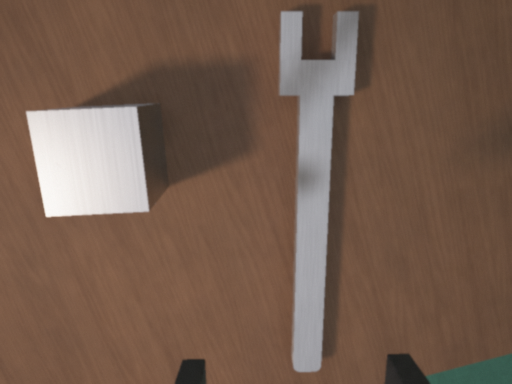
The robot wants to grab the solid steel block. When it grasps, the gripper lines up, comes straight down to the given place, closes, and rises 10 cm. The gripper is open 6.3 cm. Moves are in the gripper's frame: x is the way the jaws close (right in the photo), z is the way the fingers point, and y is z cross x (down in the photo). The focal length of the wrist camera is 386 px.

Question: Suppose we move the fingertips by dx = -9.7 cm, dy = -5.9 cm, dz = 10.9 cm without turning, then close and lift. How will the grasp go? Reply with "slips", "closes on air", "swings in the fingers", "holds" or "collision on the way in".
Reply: holds

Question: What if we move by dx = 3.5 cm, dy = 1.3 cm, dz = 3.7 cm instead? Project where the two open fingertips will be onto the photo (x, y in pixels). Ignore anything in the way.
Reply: (292, 340) and (430, 337)
